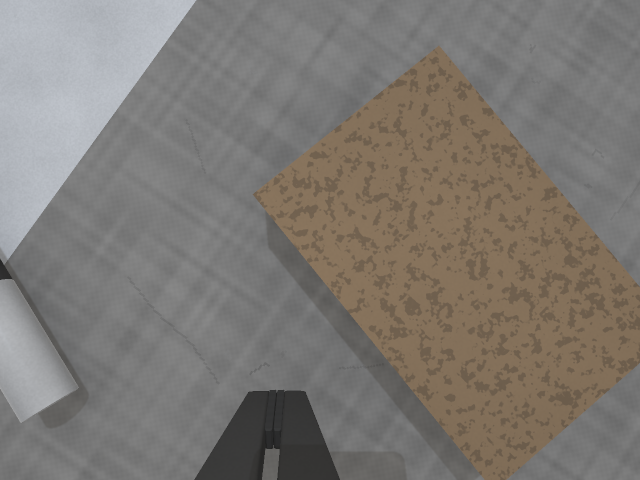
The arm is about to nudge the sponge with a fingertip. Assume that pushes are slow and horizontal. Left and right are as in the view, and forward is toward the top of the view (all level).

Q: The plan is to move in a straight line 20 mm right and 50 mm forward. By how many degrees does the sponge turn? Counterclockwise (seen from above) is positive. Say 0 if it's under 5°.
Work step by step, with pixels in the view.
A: The push goes from [277, 398] to [342, 237].
In the view, it goes mostly up.
The center of mass is at [447, 262]. Projected to the push's height, it's at [441, 262].
The push's line passes left of the center of mass.
Pushing up, left of the center of mass, turns it clockwise.
Answer: -18

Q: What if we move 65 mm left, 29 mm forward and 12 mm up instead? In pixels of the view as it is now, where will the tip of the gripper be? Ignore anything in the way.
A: [37, 308]

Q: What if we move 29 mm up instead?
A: [267, 442]

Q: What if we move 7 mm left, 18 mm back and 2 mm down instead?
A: [254, 456]
